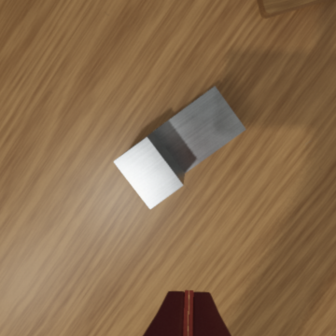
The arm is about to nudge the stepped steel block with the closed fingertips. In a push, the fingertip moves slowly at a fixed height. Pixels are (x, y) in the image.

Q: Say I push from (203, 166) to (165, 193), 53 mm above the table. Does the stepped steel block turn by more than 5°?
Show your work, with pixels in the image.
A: In the image, it goes mostly left.
The center of mass is at (171, 151). Projected to the push's height, it's at (168, 158).
The push's line passes below the center of mass.
Pushing left, below the center of mass, turns it clockwise.
Answer: Yes.
